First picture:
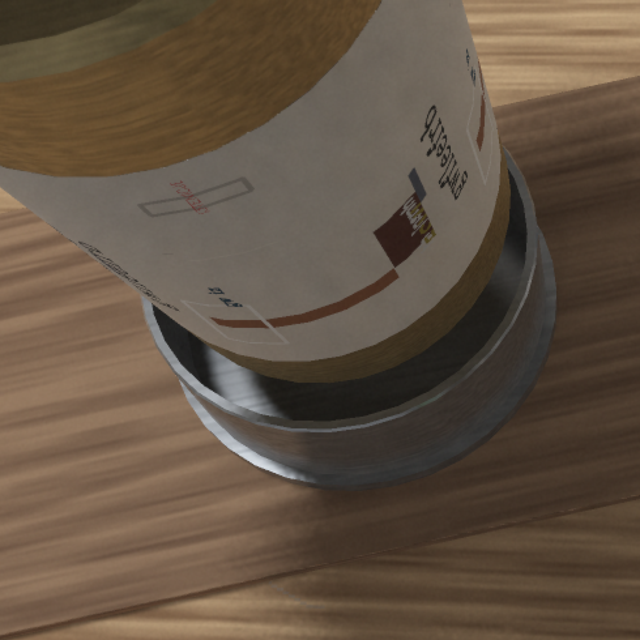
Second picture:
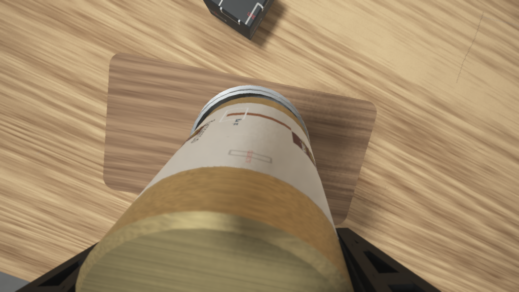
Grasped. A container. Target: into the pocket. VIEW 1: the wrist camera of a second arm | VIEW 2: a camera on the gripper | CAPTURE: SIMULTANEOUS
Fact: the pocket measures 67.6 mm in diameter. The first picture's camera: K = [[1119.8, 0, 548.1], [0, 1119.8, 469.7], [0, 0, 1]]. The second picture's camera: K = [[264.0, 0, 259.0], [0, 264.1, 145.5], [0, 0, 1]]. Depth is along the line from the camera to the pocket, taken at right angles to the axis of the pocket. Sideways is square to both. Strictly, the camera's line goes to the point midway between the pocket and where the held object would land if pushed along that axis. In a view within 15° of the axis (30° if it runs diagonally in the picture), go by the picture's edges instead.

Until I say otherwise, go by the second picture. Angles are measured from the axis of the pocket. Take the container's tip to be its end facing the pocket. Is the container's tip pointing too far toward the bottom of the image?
No

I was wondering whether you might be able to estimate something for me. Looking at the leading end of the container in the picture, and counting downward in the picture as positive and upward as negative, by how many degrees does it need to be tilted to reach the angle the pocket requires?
+9°

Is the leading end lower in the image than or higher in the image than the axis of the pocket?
Higher

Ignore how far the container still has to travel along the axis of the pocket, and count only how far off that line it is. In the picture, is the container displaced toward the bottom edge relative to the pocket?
No

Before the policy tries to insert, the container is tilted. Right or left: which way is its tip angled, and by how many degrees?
Right, 5 degrees

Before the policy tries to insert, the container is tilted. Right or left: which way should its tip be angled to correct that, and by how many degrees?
Left, 5 degrees
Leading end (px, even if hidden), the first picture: [331, 210]
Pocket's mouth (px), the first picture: [336, 245]
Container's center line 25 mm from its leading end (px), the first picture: [284, 141]
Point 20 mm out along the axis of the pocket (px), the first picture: [305, 177]
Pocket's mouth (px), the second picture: [249, 152]
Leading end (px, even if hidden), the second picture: [252, 152]
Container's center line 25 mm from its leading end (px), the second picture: [247, 173]
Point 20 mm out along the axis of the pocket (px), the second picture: [249, 162]
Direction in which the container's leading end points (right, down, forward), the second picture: [0.06, -0.39, 0.92]
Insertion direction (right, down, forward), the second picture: [-0.03, -0.24, 0.97]
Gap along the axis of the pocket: 7.1 mm
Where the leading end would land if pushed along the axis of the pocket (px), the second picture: [252, 148]
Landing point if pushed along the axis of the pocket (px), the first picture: [341, 233]

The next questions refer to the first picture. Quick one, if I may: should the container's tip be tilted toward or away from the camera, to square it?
Toward

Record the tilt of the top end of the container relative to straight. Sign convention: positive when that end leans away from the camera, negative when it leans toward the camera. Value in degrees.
-9°
